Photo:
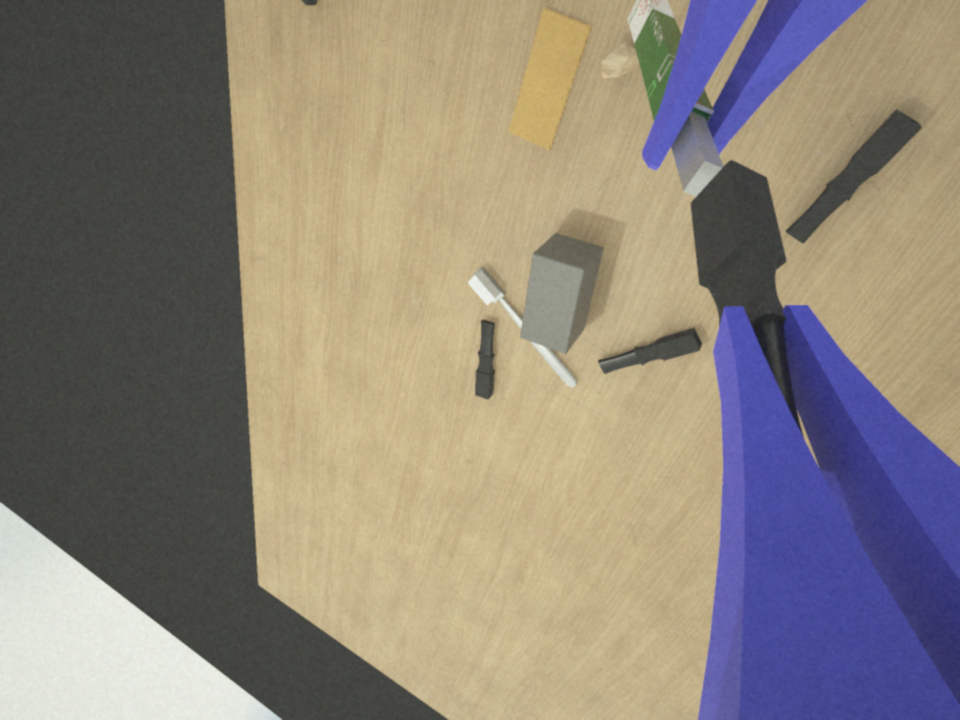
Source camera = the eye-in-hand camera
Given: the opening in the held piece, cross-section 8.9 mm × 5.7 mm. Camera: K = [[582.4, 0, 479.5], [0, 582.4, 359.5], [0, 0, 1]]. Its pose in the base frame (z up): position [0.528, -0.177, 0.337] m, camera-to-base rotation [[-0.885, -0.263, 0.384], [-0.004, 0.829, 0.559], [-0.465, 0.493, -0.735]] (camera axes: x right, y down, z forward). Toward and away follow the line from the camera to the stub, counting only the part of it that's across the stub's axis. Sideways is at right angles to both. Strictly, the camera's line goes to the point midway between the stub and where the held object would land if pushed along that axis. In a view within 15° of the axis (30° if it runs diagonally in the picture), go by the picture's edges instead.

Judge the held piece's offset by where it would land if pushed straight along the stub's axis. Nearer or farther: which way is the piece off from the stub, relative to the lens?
Nearer
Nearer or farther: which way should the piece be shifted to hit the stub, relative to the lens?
Farther
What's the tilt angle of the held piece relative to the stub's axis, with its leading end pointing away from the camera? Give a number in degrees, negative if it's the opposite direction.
-4
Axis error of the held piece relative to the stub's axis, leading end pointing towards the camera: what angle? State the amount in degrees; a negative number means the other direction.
4
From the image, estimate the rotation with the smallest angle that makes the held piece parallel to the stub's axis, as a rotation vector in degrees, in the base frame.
[6, -3, 3]
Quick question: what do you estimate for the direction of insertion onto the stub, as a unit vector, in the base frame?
[0.37, -0.22, -0.90]
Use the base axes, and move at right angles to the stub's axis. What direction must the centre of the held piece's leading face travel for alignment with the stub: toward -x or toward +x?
+x
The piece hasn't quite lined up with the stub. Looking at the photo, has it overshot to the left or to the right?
It has overshot to the right.
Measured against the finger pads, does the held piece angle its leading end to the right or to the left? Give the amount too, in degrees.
5° right
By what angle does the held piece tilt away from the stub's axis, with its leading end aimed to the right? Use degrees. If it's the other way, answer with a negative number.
6
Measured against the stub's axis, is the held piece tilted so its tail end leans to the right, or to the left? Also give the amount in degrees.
6° left
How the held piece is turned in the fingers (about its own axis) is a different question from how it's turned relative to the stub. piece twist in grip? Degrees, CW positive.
+28°
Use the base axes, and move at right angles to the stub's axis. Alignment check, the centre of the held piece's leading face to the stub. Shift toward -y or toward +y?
+y
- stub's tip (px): (703, 180)
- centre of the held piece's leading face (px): (727, 190)
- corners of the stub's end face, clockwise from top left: (704, 160), (724, 168), (702, 198), (683, 191)
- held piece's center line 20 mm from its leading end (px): (738, 257)
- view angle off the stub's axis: 33°
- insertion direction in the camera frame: [0.09, -0.73, 0.68]
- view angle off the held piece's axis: 39°
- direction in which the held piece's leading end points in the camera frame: [0.14, -0.80, 0.59]
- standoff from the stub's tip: 11.1 mm
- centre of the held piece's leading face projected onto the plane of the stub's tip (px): (717, 164)
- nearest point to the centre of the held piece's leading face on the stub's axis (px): (712, 207)
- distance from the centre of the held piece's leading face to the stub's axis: 4.4 mm
